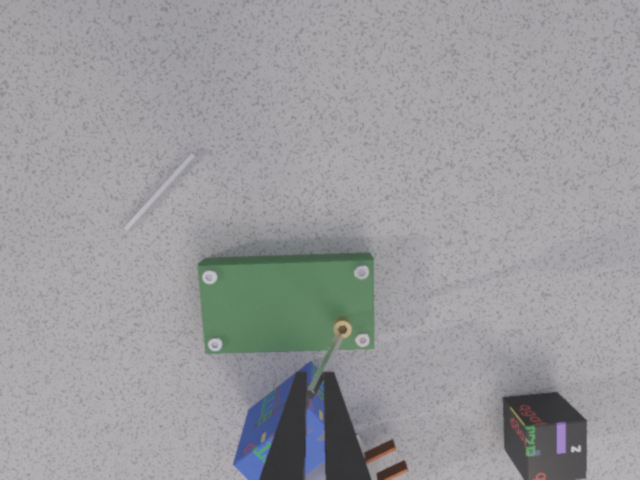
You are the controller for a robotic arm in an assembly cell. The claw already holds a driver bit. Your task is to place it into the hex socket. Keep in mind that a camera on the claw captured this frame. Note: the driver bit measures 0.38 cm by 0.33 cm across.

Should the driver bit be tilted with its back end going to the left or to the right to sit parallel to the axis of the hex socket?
right

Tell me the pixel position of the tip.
(339, 337)

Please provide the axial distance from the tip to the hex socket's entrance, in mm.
1 mm

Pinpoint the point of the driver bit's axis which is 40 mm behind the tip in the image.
(315, 384)

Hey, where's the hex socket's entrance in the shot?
(342, 329)

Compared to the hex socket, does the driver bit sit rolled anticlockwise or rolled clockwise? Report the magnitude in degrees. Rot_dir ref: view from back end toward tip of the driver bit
Unclear from this view: somewhere between 18° clockwise and 10° anticlockwise. A closer look or another angle would help.

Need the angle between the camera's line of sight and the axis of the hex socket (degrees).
22°

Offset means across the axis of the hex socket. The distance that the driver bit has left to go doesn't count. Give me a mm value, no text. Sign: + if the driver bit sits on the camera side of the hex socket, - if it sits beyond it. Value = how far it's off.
-3

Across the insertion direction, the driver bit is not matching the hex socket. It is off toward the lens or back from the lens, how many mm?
Back from the lens, 3 mm.

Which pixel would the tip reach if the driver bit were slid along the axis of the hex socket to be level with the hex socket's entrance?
(339, 336)

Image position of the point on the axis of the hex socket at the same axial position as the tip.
(342, 330)

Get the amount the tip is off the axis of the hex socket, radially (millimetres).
3 mm
